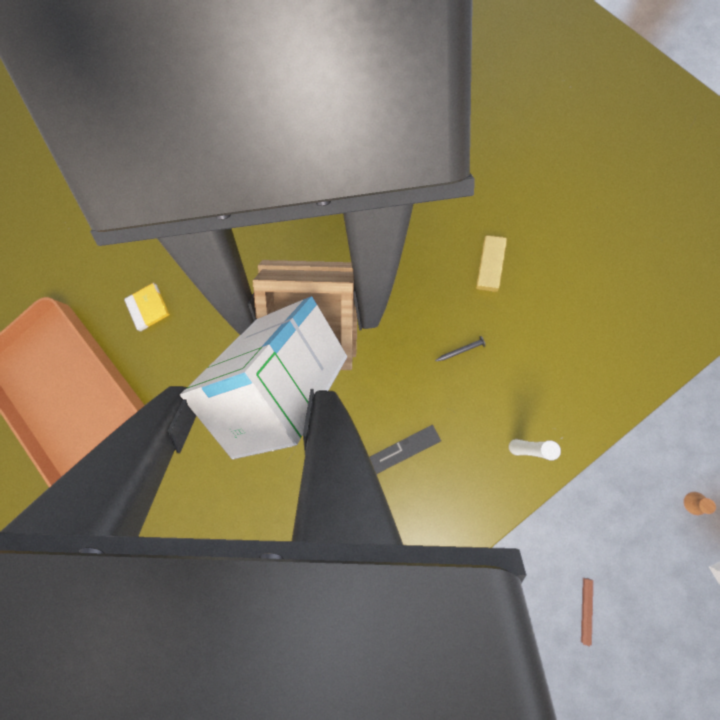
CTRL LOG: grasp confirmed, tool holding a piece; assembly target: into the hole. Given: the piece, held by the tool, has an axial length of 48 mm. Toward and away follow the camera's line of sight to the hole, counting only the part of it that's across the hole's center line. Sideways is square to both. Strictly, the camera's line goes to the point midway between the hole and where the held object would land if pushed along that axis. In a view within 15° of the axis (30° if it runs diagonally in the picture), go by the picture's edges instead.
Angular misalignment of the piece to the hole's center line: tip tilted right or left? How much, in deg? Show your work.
Tip at (302, 337)
30 mm back along its center line: (266, 383)
If it were straight, that would be at (289, 376)
The difference has a component of 19.8 px left
At about 3.18 px/mm, that's 19.8 / 3.18 = 6.2 mm
Its rear end leans asin(6.2 / 30) = 12° that way, so its tip points right
Answer: Right, 12°

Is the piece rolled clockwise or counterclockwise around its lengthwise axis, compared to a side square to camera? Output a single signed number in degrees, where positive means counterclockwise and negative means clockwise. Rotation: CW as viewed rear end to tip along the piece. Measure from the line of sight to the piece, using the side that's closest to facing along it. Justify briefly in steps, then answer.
Across its tip, its midline runs from (284, 308) to (319, 364)
Square to the camera, that would run from (274, 316) to (328, 357)
So it's rolled about 26° clockwise
Answer: -26

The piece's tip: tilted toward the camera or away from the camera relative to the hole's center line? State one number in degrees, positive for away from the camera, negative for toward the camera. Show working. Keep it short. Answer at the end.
Tip at (302, 337)
30 mm back along its center line: (266, 383)
If it were straight, that would be at (289, 376)
The difference has a component of 15.1 px away from the camera
At about 2.65 px/mm, that's 15.1 / 2.65 = 5.7 mm
Its rear end leans asin(5.7 / 30) = 11° that way, so its tip points toward the camera
Answer: -11

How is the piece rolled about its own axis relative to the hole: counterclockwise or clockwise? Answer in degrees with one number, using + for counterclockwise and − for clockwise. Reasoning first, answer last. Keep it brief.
Across its tip, its midline runs from (284, 308) to (319, 364)
Matched to the hole, that would run from (299, 307) to (304, 364)
So it's rolled about 29° counterclockwise
Answer: 29

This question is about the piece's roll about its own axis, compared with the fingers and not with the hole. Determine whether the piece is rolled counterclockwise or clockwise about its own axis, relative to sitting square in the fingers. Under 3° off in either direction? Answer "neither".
Counterclockwise

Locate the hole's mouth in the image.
(304, 327)

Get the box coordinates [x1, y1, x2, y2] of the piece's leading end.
[258, 297, 346, 372]

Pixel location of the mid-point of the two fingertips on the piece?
(254, 397)

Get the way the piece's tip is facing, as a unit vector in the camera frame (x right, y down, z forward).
[0.28, -0.54, 0.80]

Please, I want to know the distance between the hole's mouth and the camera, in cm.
17.1 cm

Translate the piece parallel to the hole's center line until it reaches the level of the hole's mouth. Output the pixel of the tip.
(305, 327)
